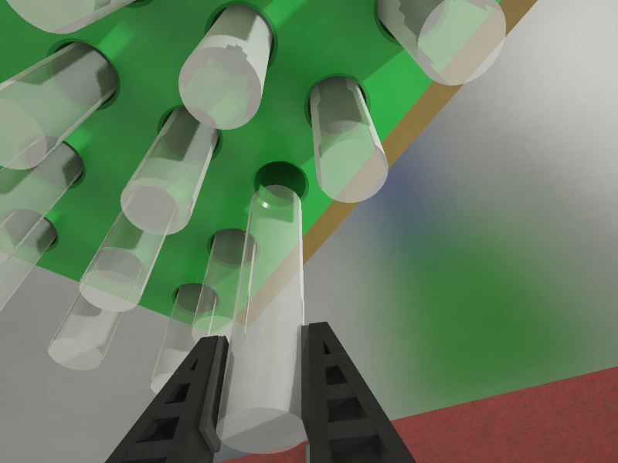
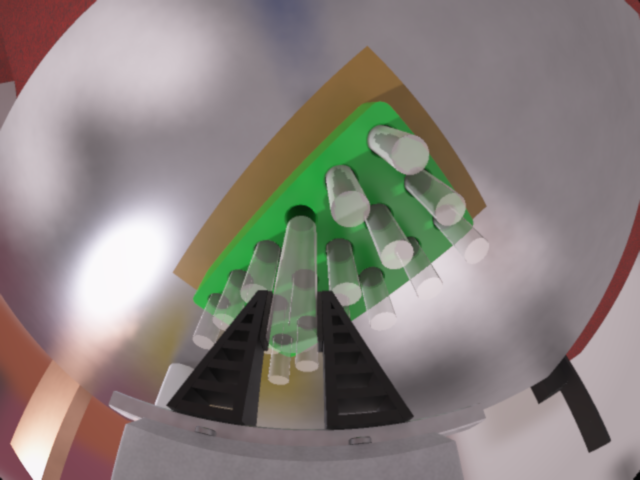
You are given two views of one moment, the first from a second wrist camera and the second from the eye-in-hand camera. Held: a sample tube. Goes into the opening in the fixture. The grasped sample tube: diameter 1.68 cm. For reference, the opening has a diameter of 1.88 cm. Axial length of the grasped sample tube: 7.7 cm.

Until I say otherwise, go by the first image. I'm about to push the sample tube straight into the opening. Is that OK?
No. Move the sample tube 0.8 mm to the right. Then guide it straight in.
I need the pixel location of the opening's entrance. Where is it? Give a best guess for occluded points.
[279, 186]
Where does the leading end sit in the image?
[276, 205]
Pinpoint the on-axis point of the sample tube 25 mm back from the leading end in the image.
[273, 253]
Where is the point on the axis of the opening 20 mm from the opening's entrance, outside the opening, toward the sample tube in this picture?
[277, 218]
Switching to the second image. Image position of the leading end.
[301, 228]
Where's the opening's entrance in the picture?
[301, 219]
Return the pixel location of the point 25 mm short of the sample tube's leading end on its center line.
[299, 252]
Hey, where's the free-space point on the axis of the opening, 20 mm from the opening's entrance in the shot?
[299, 234]
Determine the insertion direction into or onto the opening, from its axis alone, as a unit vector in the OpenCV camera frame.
[-0.01, -0.49, 0.87]
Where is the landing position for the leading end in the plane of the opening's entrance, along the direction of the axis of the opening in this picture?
[302, 219]
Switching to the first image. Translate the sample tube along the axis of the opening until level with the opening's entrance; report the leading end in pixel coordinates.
[277, 186]
